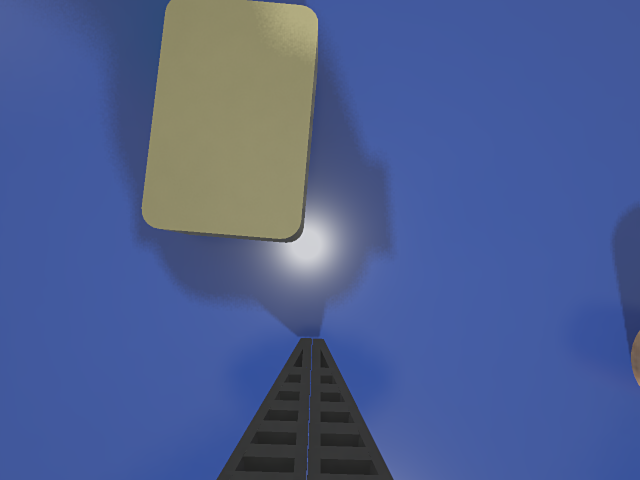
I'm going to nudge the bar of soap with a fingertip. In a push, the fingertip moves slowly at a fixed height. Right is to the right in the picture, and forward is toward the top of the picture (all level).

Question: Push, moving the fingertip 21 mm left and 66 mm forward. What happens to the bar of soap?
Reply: It slides along with almost no turn.

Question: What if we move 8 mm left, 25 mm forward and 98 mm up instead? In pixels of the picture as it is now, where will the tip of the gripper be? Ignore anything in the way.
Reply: (204, 381)

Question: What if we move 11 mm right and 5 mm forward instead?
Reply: (338, 336)

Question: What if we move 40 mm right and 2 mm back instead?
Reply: (413, 353)
